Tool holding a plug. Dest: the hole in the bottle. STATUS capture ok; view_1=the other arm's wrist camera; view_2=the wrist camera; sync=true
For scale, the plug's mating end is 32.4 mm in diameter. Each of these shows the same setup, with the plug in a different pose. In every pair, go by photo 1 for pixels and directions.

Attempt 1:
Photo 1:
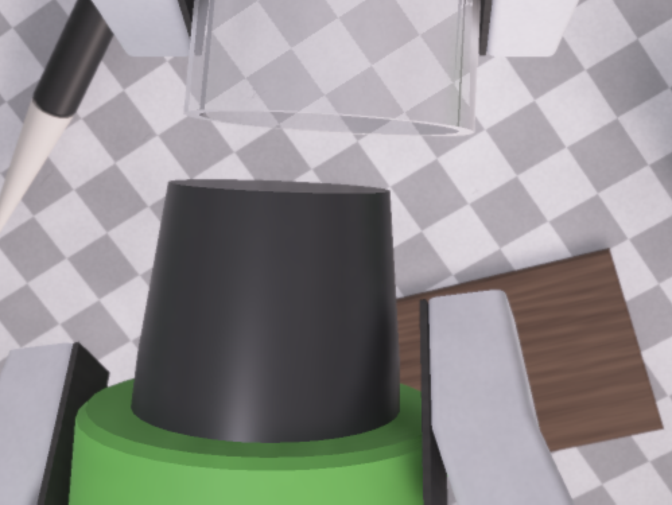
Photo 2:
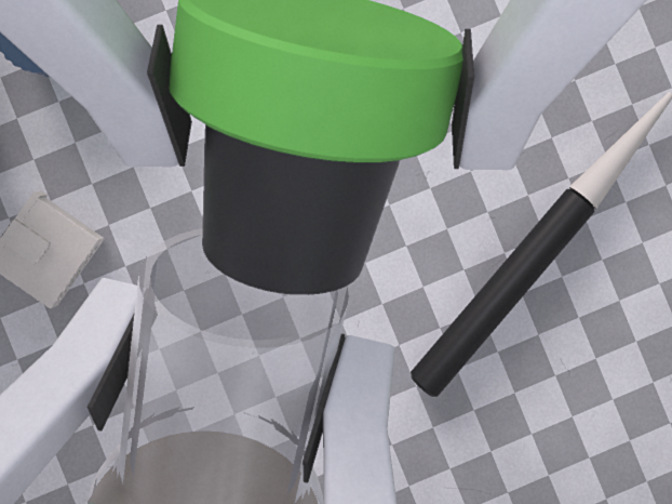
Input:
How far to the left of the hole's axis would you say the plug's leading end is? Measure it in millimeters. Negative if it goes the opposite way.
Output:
6

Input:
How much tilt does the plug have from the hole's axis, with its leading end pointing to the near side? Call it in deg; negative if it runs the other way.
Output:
3.1
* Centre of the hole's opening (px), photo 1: x=329, y=124

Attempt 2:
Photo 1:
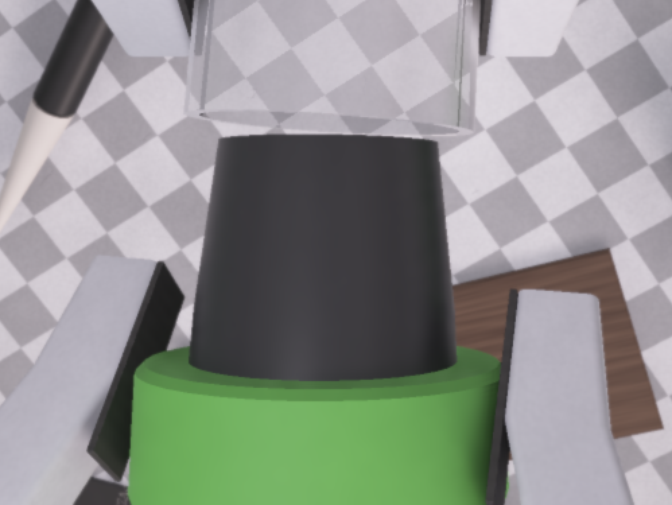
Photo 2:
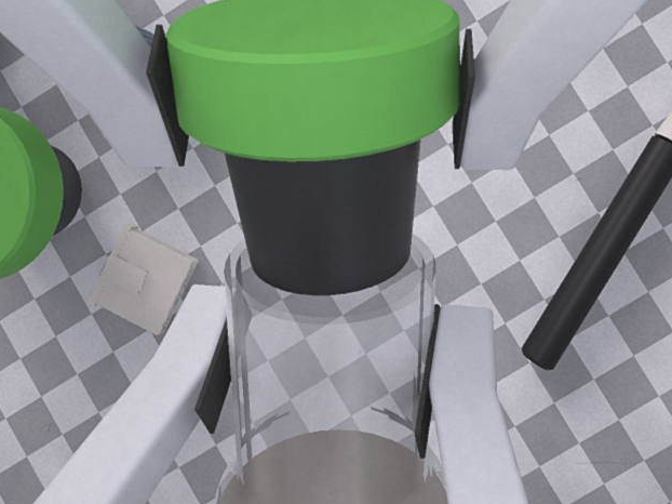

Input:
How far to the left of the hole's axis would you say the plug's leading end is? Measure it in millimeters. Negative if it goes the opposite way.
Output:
0

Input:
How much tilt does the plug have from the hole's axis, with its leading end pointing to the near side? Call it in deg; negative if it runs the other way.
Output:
-0.7

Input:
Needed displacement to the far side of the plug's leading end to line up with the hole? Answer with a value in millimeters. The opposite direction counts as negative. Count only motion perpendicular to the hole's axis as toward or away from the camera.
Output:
0
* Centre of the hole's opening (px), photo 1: x=329, y=124

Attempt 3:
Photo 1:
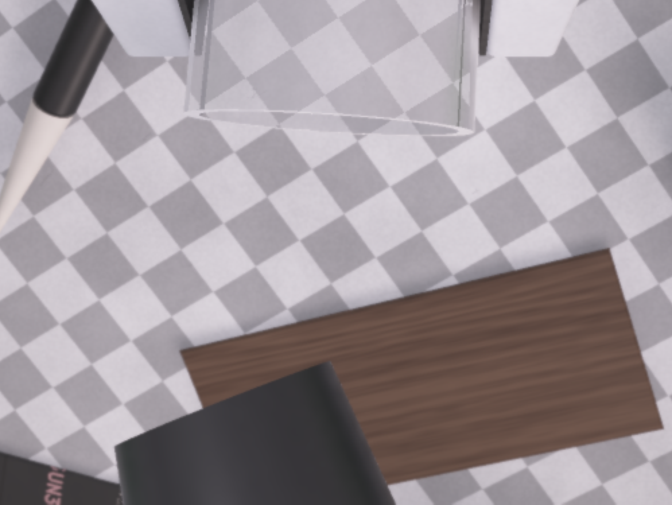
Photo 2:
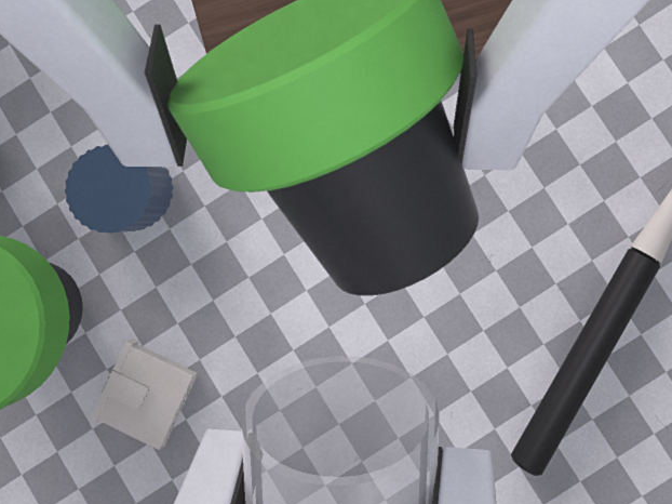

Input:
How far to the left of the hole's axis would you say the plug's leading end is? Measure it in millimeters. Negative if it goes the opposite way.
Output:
10

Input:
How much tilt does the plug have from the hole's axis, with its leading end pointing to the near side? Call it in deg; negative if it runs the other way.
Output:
-11.7

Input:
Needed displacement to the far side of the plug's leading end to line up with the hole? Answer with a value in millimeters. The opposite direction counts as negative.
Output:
-4
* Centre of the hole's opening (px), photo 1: x=329, y=124
